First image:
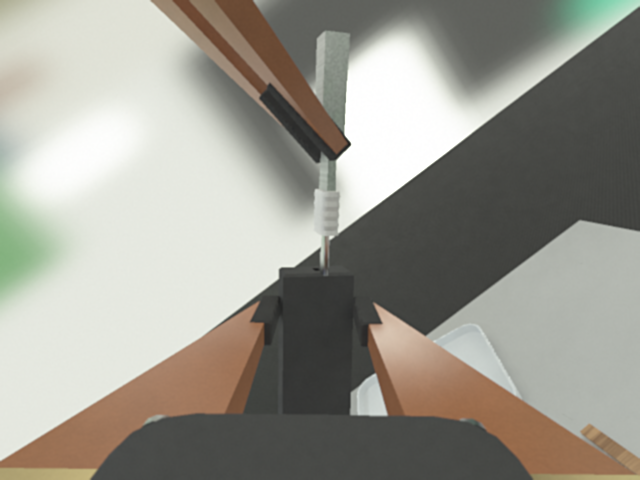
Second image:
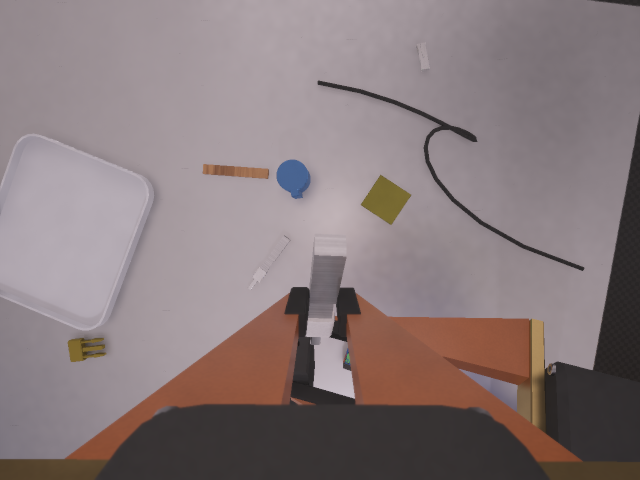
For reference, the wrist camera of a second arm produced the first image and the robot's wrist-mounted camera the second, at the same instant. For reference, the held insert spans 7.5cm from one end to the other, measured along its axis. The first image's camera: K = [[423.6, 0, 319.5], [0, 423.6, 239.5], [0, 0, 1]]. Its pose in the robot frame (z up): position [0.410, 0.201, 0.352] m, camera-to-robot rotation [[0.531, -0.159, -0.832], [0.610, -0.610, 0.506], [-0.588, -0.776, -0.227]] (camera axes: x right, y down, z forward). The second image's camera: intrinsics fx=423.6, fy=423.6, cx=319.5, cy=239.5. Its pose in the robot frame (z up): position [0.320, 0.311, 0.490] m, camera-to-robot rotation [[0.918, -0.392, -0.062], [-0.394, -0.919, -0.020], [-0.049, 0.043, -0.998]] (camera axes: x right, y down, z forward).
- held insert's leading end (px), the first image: (324, 273)
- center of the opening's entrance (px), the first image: (316, 269)
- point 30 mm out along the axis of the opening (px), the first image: (317, 185)
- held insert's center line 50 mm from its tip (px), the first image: (329, 120)
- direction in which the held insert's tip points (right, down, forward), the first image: [-0.03, 0.98, 0.20]
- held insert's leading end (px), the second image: (315, 342)
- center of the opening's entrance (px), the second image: (293, 343)
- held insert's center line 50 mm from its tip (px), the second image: (323, 286)
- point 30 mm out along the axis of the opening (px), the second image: (289, 313)
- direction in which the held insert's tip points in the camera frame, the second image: [-0.07, 0.58, 0.81]
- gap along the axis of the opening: 0.3 mm
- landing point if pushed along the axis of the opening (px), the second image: (315, 343)
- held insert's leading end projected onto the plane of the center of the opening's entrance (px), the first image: (324, 274)
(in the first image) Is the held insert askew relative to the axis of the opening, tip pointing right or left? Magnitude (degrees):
left, 1 degree
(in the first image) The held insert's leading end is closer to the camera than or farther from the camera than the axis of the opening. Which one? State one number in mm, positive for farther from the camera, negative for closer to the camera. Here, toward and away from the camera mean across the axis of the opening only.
-8.8
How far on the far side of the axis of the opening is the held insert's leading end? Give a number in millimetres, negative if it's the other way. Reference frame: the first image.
-8.8
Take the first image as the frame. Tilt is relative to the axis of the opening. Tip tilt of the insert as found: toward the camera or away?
As found, the tip is tilted 4° away from the camera.
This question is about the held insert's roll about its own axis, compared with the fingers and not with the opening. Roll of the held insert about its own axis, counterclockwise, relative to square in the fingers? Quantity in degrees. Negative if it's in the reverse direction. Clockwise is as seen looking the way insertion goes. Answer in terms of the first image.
0
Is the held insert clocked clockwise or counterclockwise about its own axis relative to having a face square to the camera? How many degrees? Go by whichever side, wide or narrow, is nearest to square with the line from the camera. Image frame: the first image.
Can't tell exactly from this view: probably between 12 degrees clockwise and 24 degrees counterclockwise. A closer look or another angle would help.
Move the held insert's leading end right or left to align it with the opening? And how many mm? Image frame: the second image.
left, 9.1 mm
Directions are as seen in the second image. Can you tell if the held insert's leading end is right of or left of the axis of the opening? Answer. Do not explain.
right
